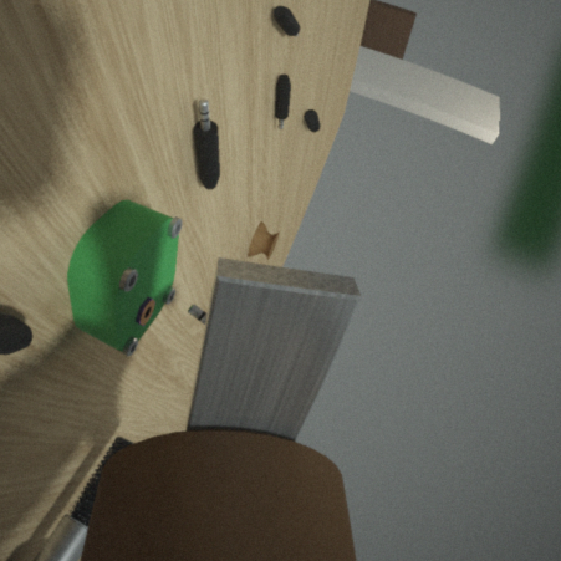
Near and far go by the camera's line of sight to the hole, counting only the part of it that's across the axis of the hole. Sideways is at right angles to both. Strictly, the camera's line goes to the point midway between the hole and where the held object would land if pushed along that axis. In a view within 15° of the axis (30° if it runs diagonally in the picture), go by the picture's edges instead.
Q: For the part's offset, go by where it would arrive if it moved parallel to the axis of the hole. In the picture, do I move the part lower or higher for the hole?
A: Move it lower in the picture.

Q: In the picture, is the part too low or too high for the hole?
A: It's too high in the picture.

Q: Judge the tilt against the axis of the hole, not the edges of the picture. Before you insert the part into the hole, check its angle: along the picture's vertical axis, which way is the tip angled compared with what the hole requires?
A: Up

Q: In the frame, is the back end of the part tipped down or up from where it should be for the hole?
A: down

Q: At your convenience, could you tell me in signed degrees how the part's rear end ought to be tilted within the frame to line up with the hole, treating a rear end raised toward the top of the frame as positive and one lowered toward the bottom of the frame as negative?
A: +13°

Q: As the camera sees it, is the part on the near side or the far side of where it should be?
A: the far side

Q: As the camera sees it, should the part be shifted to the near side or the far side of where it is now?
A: the near side

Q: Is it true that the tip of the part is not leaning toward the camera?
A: No

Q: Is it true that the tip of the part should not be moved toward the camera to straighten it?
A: Yes

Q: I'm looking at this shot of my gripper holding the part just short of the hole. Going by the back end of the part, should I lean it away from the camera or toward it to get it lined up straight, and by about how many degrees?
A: Toward the camera, 15°
